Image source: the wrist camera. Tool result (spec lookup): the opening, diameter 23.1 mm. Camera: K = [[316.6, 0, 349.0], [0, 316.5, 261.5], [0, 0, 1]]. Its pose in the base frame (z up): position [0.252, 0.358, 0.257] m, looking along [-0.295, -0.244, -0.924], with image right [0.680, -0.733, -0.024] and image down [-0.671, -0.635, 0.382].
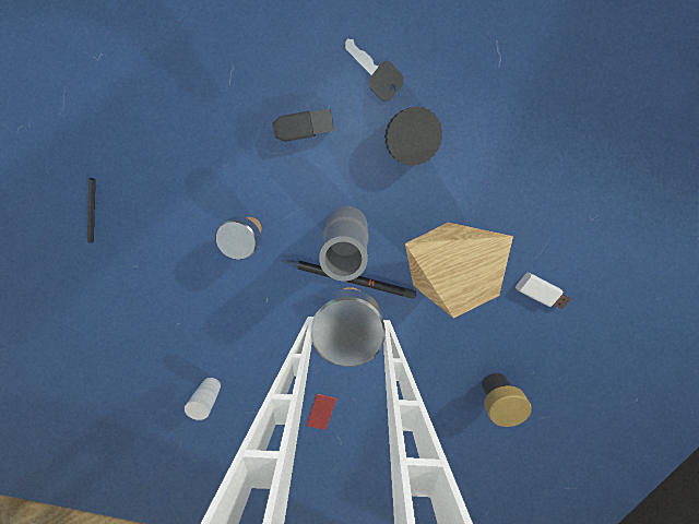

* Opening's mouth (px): (343, 259)
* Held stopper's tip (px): (350, 304)
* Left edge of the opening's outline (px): (324, 257)
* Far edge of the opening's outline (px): (342, 276)
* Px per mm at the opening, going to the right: 1.6
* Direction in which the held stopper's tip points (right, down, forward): [0.03, -0.20, 0.98]
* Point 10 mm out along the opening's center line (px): (342, 265)
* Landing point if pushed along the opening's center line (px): (351, 274)
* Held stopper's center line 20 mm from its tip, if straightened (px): (349, 326)
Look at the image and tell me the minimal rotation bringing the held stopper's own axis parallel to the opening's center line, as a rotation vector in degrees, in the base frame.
[8, -8, 0]
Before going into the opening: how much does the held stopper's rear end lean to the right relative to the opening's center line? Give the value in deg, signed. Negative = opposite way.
-1
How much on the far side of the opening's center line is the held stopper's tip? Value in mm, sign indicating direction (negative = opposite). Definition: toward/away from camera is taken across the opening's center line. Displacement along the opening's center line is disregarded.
10
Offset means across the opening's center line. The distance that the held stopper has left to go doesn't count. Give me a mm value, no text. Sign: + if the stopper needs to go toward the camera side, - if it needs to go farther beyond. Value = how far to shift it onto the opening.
10
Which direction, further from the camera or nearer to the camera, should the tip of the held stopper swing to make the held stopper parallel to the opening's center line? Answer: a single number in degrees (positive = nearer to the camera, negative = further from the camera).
11
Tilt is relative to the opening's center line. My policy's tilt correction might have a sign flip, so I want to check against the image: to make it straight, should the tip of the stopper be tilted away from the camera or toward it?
The tip should be tilted toward the camera.
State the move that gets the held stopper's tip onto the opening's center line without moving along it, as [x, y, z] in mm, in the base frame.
[3.9, 10.5, 0.0]
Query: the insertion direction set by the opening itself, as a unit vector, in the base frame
[0.00, 0.00, -1.00]
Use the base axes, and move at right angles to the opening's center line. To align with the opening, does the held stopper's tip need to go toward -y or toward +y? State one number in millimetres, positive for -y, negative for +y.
-11
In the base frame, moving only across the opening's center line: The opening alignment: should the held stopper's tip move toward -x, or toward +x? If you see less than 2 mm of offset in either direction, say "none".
+x
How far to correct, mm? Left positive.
6 mm
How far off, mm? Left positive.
-6 mm
